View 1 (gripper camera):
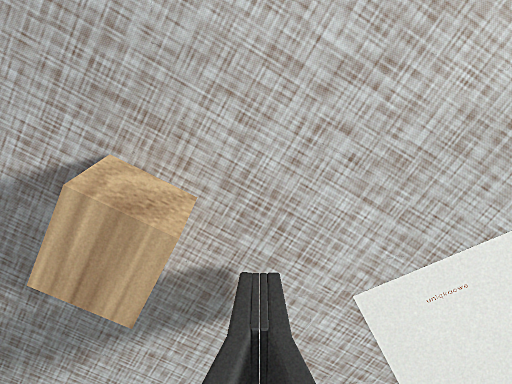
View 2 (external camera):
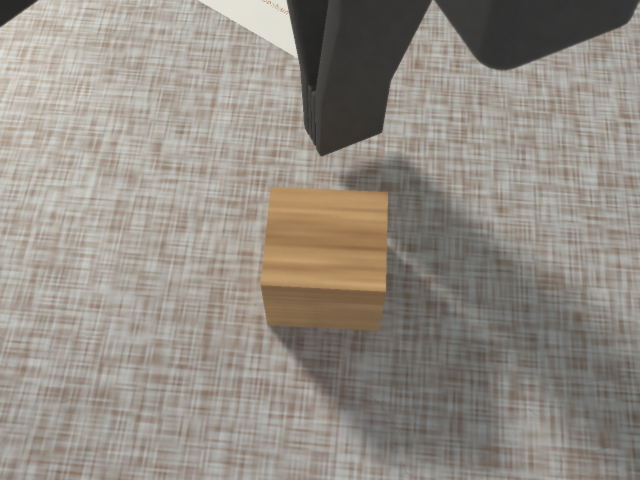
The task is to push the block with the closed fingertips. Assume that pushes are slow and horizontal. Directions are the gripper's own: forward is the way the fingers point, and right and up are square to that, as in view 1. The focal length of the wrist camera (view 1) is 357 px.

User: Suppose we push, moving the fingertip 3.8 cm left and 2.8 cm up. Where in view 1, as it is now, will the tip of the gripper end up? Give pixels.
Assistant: [145, 228]

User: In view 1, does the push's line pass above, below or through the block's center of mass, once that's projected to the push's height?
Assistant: Above it

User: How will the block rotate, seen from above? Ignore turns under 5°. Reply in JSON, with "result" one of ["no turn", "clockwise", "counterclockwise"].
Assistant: {"result": "counterclockwise"}

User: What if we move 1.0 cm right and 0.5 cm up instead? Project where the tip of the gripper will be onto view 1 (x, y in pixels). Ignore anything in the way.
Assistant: [287, 288]
